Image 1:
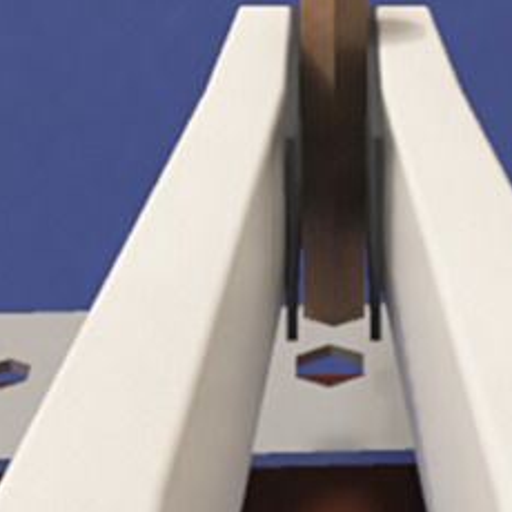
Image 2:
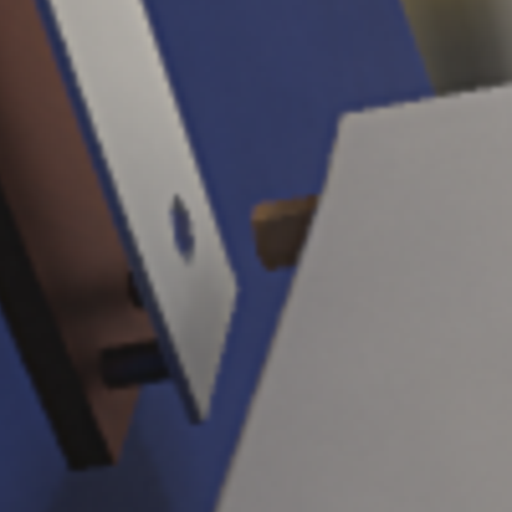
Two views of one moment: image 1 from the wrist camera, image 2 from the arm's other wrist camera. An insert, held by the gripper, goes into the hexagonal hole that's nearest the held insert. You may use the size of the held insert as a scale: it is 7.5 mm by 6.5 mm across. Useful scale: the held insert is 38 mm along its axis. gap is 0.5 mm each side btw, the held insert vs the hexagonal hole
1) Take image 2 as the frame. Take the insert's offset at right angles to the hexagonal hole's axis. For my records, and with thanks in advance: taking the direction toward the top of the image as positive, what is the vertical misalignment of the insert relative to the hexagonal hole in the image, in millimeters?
-2.5 mm

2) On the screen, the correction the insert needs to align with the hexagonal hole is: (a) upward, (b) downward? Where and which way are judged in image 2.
(a) upward

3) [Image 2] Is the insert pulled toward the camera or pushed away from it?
pulled

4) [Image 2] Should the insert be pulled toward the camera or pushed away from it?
pushed
